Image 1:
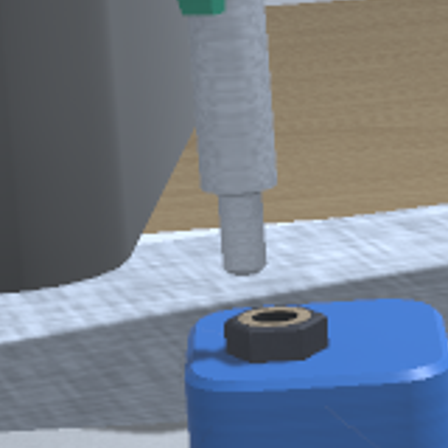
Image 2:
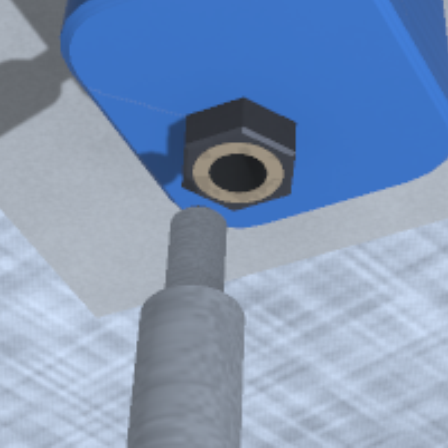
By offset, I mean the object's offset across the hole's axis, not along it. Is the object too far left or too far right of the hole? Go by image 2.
left
